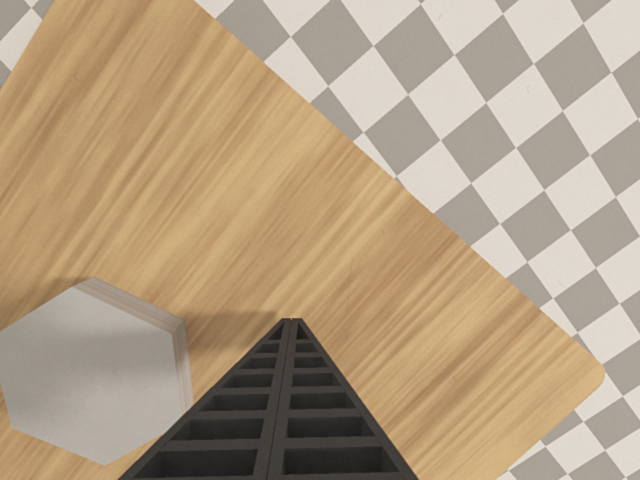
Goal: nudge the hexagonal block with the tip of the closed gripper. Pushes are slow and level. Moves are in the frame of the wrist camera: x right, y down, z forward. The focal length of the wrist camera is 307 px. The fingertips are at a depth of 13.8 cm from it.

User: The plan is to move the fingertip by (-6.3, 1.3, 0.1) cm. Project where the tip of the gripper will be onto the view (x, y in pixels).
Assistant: (154, 363)

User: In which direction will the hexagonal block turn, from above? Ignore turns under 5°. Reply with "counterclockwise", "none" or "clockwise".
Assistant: none

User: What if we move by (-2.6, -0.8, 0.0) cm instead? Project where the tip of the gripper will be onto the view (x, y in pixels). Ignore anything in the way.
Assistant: (233, 318)
